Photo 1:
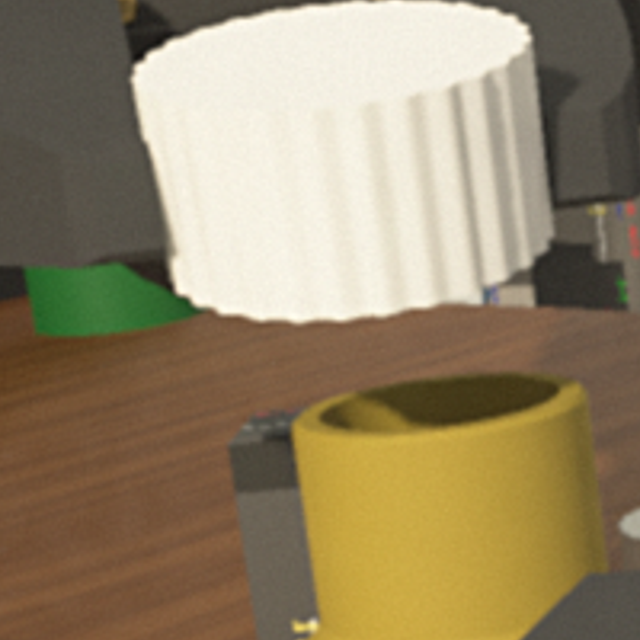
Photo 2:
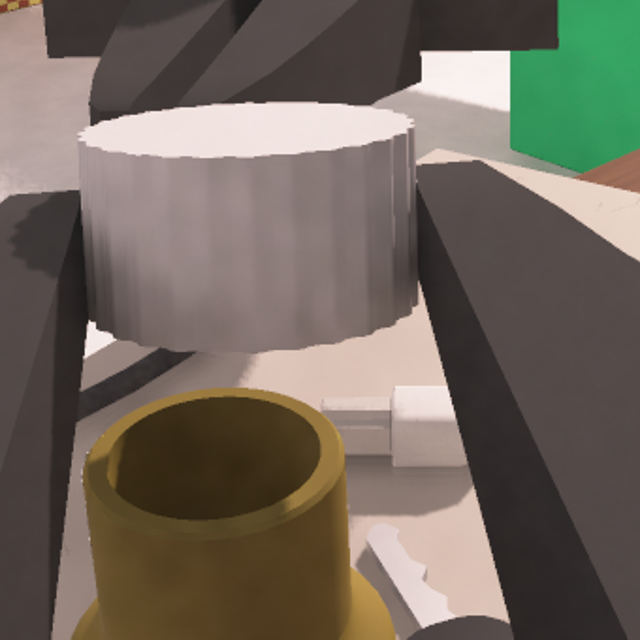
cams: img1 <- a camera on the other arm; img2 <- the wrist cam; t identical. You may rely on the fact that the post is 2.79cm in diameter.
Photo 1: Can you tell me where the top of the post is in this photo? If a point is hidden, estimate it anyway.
(440, 402)
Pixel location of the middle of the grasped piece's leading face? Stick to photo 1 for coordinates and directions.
(364, 249)
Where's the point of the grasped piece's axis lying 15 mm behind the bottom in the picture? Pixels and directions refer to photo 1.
(340, 91)
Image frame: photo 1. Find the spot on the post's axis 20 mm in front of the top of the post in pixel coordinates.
(412, 194)
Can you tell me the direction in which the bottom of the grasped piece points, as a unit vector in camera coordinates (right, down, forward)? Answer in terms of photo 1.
[0.05, 0.90, 0.44]
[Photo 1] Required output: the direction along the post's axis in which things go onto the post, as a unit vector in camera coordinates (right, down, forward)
[0.08, 0.97, 0.25]
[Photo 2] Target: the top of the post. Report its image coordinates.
(213, 454)
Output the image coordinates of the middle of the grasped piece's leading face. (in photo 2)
(254, 301)
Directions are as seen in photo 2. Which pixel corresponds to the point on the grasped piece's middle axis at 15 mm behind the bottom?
(248, 160)
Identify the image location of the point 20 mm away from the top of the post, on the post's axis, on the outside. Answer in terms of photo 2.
(199, 286)
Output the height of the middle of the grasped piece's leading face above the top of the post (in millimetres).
16 mm
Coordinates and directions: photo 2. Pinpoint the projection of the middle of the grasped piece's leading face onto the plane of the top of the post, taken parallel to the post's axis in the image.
(263, 431)
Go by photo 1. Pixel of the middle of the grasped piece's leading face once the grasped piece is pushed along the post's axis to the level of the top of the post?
(387, 417)
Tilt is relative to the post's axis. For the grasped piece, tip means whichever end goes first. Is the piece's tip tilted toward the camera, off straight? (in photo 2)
Yes.
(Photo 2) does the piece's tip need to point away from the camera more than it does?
yes
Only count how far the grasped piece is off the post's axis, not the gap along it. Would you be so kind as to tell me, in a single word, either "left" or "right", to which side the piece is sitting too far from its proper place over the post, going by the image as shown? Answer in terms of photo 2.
right
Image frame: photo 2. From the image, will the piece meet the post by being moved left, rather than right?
Yes
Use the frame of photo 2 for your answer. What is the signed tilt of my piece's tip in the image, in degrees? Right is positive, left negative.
-2°
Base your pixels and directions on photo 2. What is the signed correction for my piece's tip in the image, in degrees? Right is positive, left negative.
2°
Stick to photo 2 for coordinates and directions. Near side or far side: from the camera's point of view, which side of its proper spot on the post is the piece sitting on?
Far side
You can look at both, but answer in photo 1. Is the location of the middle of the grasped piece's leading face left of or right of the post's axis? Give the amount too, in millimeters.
Left, 5 mm
